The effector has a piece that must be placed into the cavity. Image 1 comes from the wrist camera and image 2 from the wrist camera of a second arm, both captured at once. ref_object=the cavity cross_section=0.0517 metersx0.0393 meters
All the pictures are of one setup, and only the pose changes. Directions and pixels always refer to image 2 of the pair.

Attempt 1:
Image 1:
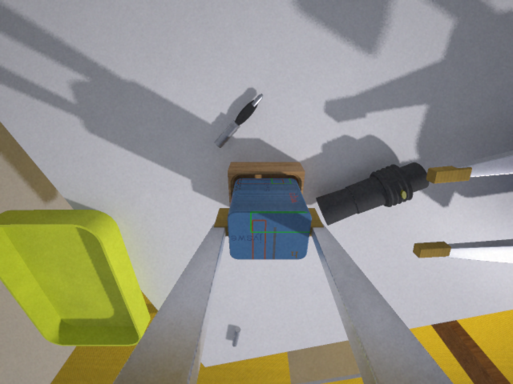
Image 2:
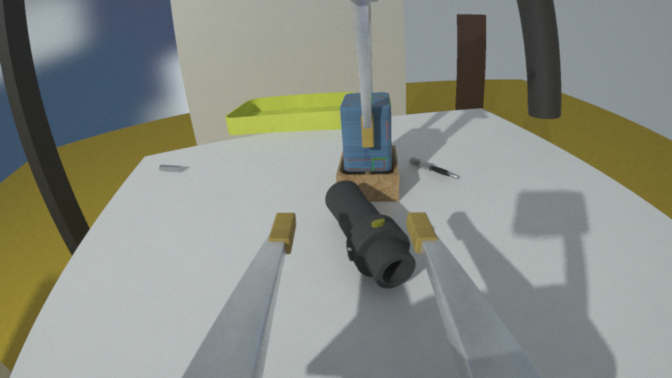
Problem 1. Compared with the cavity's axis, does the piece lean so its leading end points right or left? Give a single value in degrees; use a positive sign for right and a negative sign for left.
0
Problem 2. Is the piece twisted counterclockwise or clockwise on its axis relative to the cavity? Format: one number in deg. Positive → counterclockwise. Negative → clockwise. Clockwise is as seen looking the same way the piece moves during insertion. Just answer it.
0
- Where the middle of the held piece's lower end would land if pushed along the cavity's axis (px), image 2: (368, 159)
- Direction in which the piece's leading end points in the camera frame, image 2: [0.07, 0.87, 0.48]
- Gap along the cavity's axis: 0.4 mm

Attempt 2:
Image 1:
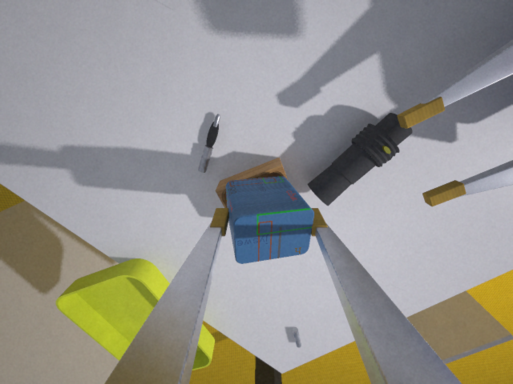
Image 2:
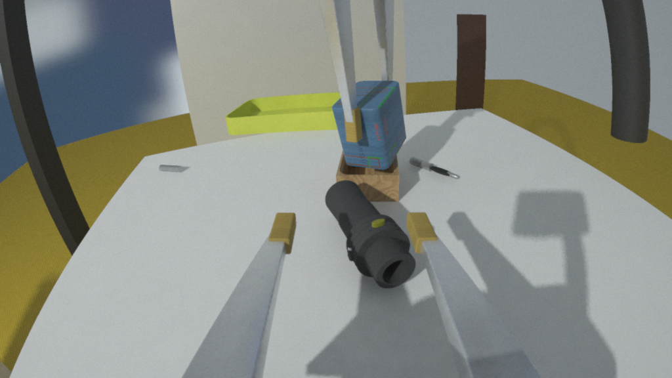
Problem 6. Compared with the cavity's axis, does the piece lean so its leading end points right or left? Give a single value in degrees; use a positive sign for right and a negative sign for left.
8
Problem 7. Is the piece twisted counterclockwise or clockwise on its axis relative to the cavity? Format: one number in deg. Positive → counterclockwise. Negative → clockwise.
-23
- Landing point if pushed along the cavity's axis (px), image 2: (377, 159)
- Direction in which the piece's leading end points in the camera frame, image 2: [0.22, 0.76, 0.61]
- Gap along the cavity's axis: 8.5 mm

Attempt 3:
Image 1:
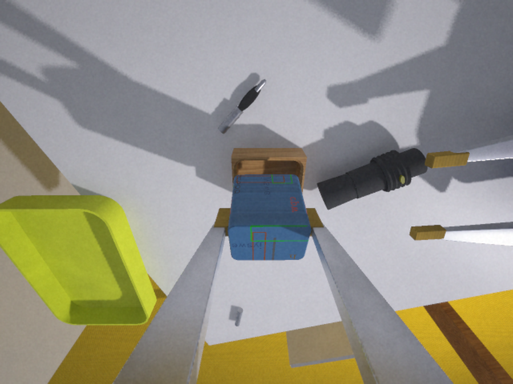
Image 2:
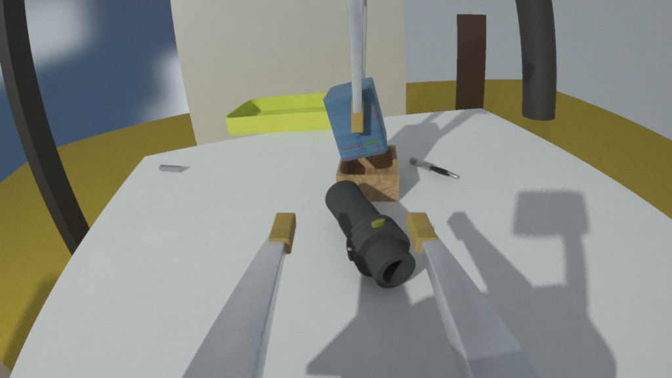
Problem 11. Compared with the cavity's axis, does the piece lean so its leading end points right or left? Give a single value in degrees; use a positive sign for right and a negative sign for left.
12
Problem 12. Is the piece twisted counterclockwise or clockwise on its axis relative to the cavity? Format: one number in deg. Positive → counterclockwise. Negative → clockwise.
0
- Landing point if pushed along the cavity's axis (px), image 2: (365, 157)
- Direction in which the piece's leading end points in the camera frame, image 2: [0.28, 0.85, 0.45]
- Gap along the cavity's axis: 10.7 mm
